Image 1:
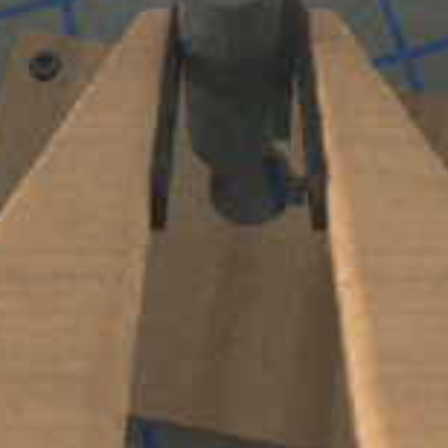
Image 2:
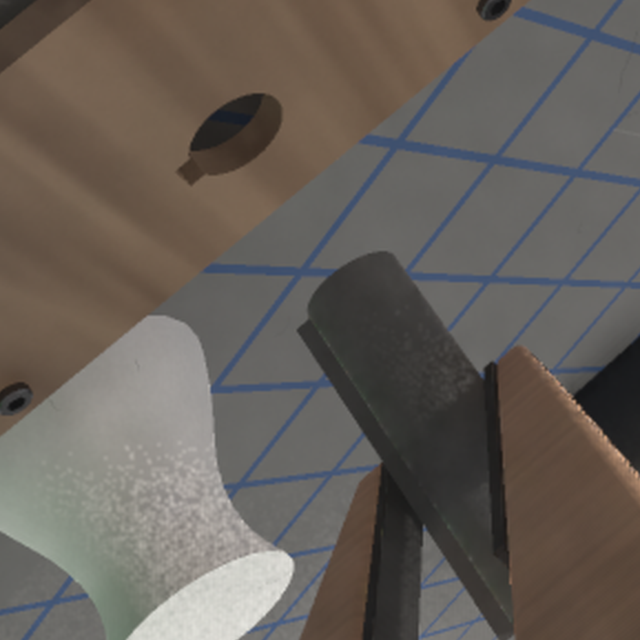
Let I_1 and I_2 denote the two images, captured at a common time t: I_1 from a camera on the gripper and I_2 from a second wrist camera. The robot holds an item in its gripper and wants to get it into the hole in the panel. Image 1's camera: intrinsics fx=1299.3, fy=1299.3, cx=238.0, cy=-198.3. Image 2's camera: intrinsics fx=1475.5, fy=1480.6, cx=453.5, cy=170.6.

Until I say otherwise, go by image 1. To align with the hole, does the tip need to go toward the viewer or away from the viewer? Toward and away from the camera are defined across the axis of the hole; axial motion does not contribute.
Away
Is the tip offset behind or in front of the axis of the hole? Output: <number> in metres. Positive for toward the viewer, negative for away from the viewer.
0.0042
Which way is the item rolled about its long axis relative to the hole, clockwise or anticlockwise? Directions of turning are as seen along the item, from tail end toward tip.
Anticlockwise
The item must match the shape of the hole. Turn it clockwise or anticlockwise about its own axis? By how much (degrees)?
Clockwise, 12°
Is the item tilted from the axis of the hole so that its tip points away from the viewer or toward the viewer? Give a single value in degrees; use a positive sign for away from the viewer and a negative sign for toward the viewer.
-1
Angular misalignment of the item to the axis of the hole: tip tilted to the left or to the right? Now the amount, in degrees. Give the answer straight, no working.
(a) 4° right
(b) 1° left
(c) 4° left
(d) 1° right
c
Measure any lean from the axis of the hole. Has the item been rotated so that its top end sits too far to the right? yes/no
yes
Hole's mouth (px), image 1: (250, 183)
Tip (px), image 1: (231, 130)
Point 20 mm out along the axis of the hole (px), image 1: (242, 118)
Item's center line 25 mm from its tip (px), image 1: (230, 20)
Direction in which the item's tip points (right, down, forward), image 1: [0.00, 0.65, 0.76]
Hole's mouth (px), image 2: (236, 134)
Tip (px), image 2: (352, 287)
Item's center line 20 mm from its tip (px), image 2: (462, 447)
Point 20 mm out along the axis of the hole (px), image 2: (334, 260)
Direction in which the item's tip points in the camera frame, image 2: [-0.54, -0.71, 0.45]
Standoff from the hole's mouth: 0.0261 m
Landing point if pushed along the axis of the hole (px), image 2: (220, 116)
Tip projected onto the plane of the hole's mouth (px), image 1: (243, 214)
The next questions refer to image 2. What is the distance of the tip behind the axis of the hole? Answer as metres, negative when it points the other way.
-0.0045
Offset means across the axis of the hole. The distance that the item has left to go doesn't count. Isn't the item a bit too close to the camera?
Yes
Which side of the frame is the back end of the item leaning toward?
Left
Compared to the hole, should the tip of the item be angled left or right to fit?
Left.
